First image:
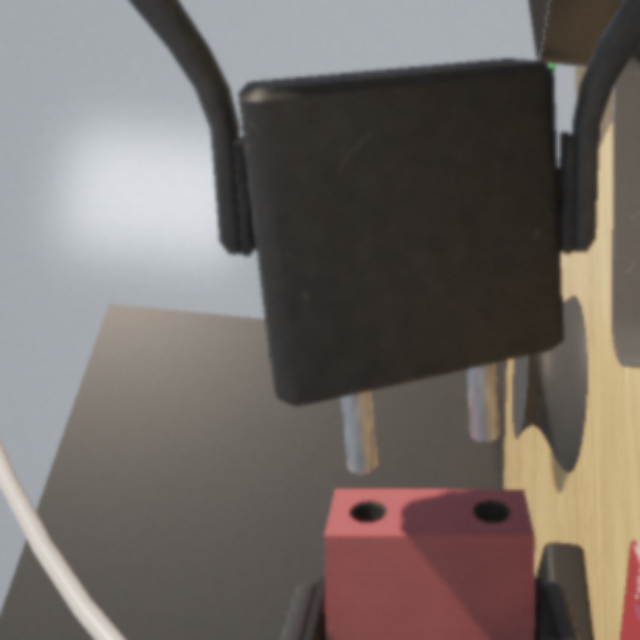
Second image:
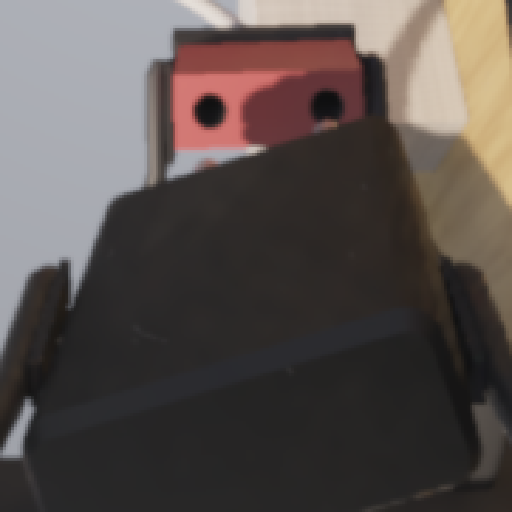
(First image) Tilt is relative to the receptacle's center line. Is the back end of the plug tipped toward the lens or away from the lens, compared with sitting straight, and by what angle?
Toward the lens, 5.3°
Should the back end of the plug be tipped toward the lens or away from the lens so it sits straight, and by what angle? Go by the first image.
Away from the lens, 5.3°
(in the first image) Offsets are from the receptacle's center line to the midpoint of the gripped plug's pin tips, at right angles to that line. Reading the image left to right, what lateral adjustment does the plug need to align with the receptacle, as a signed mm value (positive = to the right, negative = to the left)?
+0.7 mm
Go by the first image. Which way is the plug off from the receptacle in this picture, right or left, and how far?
Left, 0.7 mm
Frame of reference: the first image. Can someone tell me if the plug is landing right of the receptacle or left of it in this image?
It's landing left of it.
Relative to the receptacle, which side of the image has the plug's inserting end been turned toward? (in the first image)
Right
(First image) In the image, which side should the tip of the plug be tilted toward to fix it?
Left
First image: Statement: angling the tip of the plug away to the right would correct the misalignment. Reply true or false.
false
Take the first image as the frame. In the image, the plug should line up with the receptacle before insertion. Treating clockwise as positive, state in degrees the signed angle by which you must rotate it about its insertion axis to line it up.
+16.9°
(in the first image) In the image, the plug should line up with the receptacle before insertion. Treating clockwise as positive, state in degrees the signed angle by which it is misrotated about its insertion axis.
-16.9°
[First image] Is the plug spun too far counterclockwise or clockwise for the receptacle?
Counterclockwise
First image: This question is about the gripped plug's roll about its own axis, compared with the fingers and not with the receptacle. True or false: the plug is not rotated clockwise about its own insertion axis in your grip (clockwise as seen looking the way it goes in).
True
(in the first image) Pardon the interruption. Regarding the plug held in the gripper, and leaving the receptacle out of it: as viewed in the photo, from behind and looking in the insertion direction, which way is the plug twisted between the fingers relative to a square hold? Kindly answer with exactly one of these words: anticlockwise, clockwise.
anticlockwise
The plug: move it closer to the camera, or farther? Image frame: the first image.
Farther
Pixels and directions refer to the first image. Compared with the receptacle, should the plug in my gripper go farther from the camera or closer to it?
It should go farther from the camera.
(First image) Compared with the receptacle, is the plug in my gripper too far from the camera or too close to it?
It's too close to the camera.
